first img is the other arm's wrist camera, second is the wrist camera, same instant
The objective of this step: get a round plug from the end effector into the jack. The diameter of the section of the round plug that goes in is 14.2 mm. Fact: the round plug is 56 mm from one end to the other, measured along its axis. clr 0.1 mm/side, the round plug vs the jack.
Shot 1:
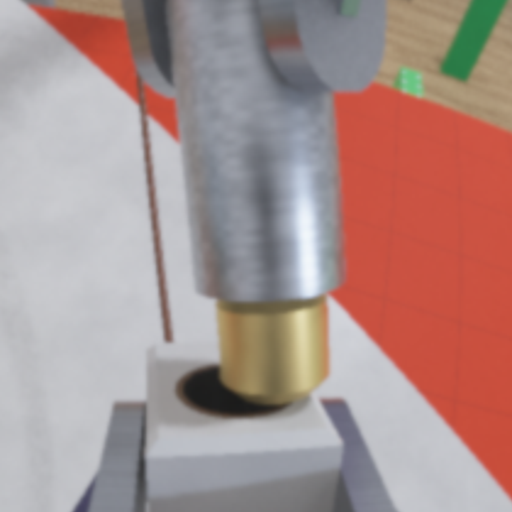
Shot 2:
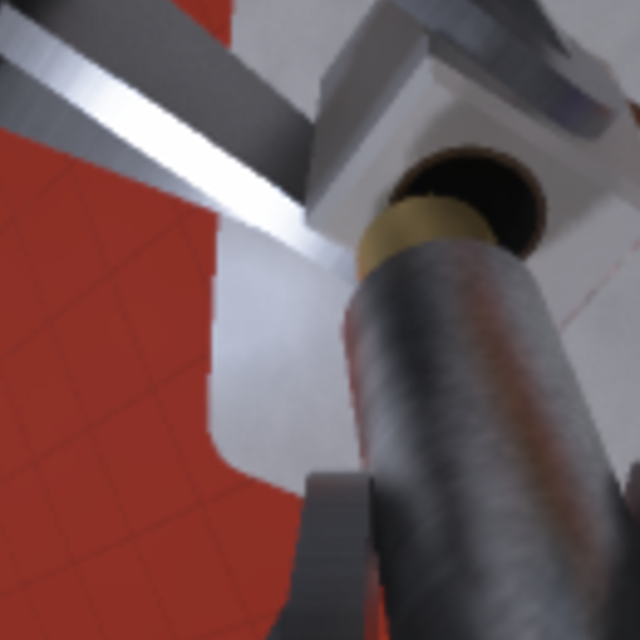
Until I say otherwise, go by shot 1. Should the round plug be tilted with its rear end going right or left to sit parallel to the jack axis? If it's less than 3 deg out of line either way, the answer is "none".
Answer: Right

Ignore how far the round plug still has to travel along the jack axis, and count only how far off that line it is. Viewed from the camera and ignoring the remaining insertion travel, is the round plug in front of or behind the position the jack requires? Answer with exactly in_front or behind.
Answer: in_front

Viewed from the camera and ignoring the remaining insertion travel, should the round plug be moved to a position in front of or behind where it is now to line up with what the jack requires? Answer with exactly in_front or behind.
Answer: behind

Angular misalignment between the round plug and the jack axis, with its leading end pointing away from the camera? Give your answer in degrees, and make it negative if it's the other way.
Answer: -4
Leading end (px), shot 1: (276, 388)
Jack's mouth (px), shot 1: (236, 388)
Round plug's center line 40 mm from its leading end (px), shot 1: (251, 69)
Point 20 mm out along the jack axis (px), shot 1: (238, 239)
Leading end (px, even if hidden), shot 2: (422, 246)
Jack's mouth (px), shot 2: (467, 217)
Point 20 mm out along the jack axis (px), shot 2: (480, 336)
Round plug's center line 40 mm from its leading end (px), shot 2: (500, 528)
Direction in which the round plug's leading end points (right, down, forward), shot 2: [-0.12, -0.52, 0.84]
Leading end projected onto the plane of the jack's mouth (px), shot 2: (422, 242)
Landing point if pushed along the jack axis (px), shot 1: (275, 393)

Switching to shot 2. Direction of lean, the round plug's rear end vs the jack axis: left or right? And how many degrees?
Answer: Right, 7 deg
